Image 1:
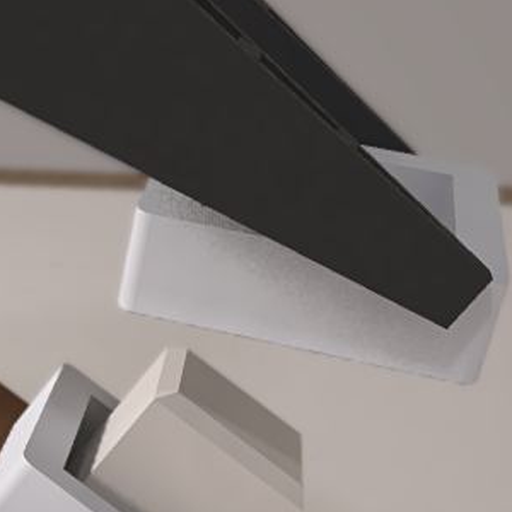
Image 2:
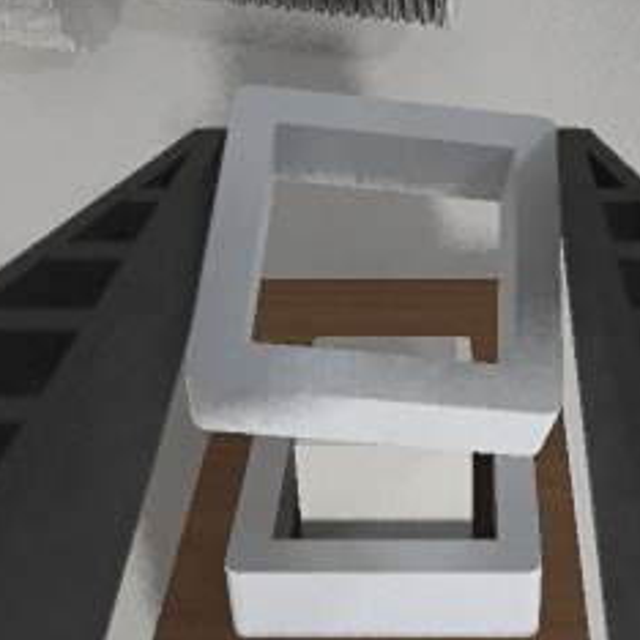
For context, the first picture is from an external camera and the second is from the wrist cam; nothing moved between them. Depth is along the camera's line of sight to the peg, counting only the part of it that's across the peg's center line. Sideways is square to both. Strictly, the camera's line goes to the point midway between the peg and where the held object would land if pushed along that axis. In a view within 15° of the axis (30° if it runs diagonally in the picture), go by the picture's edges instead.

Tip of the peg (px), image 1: [242, 413]
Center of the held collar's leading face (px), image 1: [303, 283]
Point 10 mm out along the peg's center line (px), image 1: [292, 356]
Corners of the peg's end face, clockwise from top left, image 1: [187, 348], [301, 433], [301, 484], [177, 391]
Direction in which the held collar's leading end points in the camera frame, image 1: [-0.11, 0.87, 0.48]
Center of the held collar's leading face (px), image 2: [380, 289]
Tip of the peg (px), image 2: [387, 377]
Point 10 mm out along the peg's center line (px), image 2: [385, 318]
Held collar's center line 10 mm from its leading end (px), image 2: [387, 248]
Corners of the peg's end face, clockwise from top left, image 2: [325, 336], [457, 336], [457, 424], [310, 424]
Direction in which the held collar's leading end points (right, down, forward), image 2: [-0.13, 0.56, 0.82]
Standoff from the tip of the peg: 18.2 mm
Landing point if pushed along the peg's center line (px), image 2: [385, 401]
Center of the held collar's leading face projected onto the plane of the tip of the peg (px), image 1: [211, 390]

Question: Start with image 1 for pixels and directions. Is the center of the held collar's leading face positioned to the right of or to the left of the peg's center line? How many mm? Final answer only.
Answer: Left, 5.0 mm

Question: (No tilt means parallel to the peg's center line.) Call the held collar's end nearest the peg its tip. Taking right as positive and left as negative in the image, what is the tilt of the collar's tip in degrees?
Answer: 24°

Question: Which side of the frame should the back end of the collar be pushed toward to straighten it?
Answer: Right

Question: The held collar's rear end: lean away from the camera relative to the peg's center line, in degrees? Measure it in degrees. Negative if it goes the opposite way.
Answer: -13

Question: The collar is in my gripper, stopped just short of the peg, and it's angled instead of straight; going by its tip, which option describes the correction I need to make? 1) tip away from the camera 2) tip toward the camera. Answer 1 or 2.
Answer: 2
